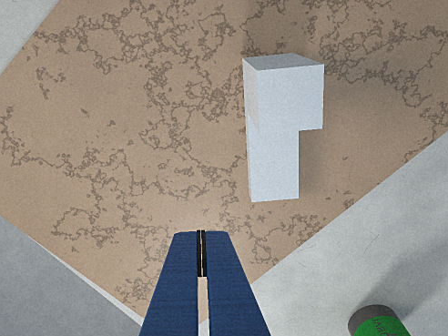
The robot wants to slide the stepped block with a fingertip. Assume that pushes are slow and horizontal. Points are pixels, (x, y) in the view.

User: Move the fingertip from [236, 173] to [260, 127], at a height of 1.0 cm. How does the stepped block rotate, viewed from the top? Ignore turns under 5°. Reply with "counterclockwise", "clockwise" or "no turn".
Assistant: counterclockwise
